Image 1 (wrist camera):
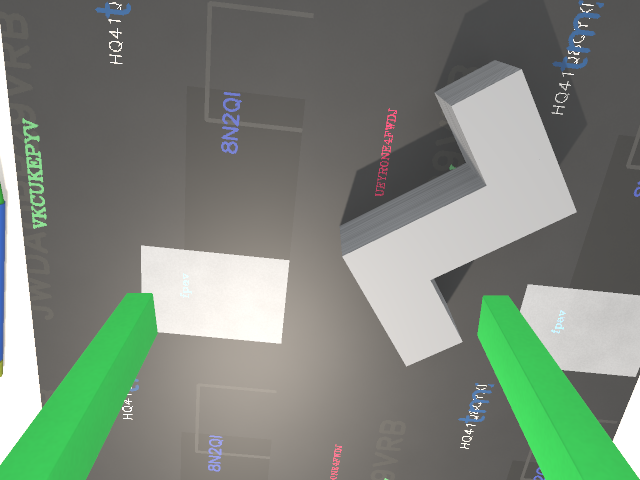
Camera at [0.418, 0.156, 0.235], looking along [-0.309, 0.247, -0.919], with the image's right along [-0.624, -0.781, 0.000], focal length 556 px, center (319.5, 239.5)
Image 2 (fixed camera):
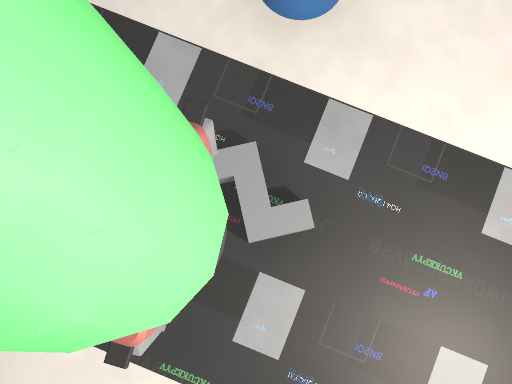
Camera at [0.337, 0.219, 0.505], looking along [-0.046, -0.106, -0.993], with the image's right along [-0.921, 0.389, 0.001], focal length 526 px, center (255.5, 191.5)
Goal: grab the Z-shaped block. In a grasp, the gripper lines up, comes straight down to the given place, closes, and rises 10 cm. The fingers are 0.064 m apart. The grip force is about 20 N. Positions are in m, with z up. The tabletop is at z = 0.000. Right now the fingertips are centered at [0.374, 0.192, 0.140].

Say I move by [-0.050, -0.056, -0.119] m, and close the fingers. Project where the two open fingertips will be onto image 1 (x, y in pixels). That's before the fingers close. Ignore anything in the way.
[427, 166] and [588, 167]

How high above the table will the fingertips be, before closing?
0.021 m

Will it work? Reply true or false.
true

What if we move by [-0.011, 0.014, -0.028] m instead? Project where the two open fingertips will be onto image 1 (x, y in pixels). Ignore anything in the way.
[178, 315] and [428, 317]

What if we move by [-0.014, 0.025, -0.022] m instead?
[148, 360] and [402, 361]
